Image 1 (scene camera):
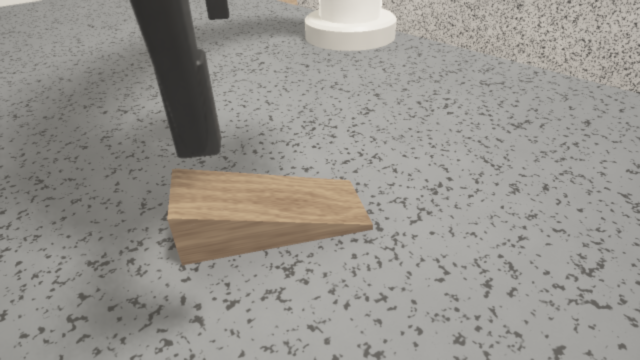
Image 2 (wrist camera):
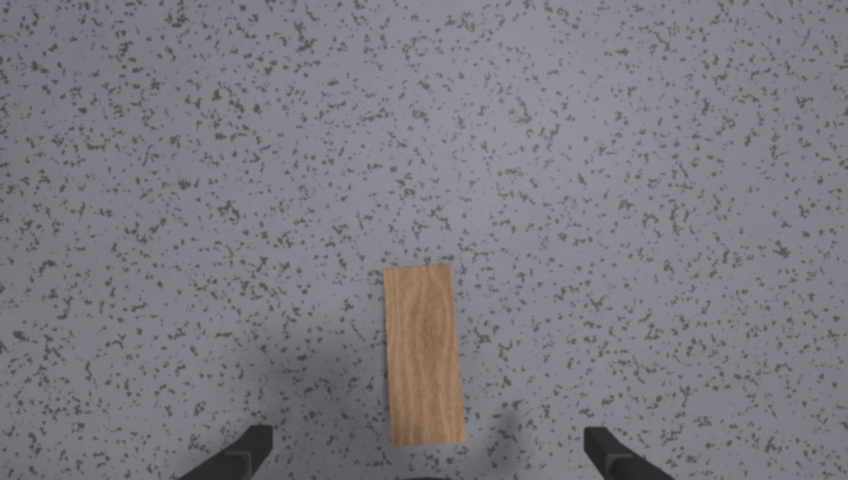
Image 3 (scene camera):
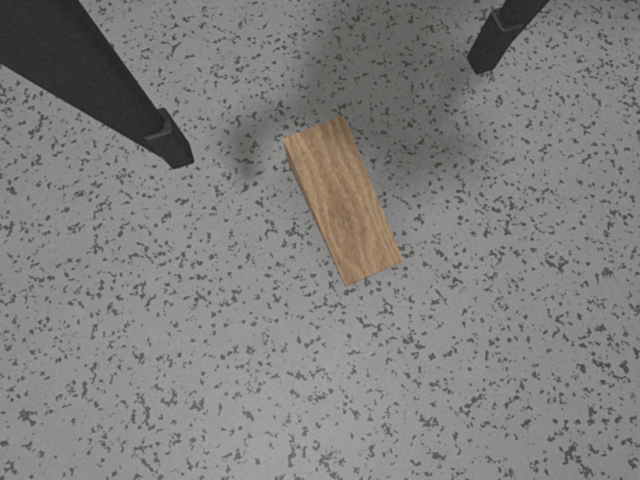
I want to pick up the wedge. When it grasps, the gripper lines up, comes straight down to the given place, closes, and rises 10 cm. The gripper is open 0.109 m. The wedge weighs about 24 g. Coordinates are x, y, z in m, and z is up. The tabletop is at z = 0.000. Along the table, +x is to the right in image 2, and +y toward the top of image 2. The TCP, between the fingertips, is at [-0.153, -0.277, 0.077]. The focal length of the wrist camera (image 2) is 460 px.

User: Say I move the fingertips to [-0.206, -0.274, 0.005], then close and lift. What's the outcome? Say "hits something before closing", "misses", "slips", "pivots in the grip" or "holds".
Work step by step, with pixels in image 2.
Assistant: Open fingertips: [217, 369] and [431, 370]
Their height above the table: 0.005 m
Way in: a finger hits the wedge at [446, 387].
Answer: hits something before closing
